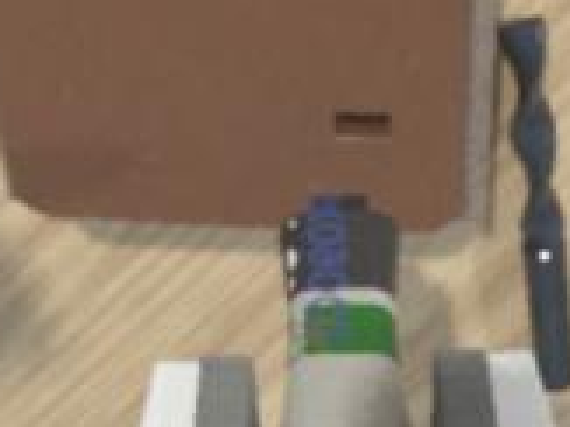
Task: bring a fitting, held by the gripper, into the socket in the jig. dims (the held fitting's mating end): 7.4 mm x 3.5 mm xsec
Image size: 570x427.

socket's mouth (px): (362, 126)
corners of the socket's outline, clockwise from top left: (334, 114), (390, 115), (390, 139), (334, 138)
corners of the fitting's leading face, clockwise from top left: (310, 195), (366, 193), (366, 213), (311, 215)
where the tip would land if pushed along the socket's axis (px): (350, 100)
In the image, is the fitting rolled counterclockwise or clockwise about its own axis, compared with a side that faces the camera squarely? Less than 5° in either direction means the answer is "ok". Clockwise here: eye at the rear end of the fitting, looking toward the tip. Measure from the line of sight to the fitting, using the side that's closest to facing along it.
ok
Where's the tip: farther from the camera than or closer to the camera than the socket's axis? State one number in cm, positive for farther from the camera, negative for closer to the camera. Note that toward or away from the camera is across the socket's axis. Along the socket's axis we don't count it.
-0.47
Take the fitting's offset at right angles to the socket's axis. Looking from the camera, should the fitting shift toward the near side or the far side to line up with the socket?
Far side
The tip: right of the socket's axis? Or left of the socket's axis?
left
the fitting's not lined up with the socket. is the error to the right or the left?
to the left
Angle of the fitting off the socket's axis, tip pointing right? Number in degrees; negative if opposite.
-5
